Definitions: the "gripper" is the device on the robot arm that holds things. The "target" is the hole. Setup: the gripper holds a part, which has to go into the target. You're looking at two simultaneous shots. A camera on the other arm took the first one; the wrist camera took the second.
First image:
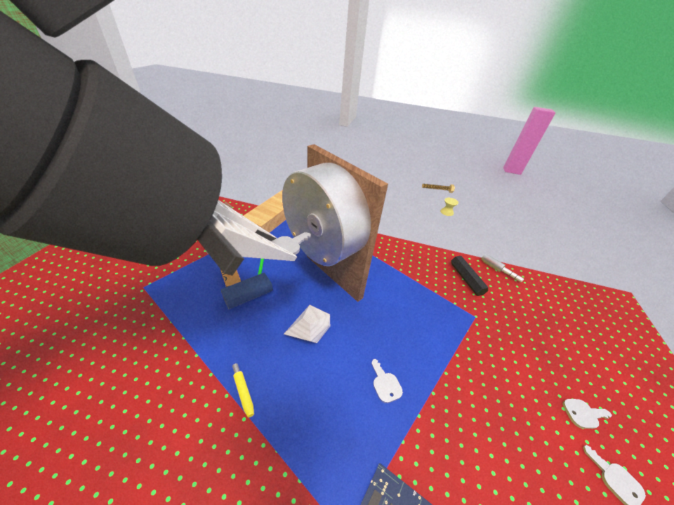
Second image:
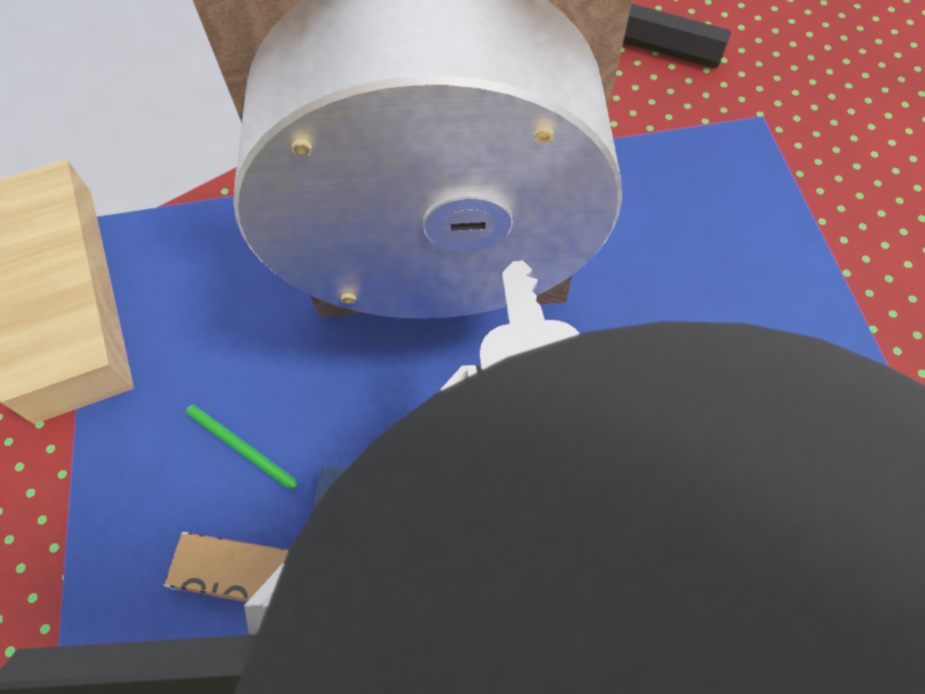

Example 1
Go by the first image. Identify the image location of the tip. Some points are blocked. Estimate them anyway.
[309, 234]

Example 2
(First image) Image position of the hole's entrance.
[314, 225]

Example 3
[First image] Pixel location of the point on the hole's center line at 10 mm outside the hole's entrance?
[306, 228]

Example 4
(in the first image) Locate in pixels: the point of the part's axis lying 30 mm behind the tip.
[284, 247]

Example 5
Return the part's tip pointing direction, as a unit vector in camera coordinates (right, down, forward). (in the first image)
[0.71, -0.43, 0.56]

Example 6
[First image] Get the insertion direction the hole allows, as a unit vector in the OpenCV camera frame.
[0.74, -0.40, 0.53]

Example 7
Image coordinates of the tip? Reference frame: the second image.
[517, 263]

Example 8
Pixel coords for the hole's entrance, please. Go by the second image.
[468, 226]

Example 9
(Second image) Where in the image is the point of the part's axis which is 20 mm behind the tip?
[528, 332]

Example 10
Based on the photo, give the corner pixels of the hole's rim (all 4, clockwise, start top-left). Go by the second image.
[450, 223], [485, 221], [485, 229], [450, 230]

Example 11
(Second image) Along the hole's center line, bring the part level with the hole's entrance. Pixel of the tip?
[512, 217]

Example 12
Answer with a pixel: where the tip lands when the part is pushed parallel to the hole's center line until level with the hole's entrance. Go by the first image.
[321, 228]

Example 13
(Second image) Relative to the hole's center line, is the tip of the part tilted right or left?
left

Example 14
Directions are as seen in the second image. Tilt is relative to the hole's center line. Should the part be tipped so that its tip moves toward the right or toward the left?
Its tip should move toward the right.

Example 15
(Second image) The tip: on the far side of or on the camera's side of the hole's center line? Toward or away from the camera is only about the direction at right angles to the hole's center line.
camera's side

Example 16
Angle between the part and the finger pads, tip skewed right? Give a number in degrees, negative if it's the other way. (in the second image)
-3
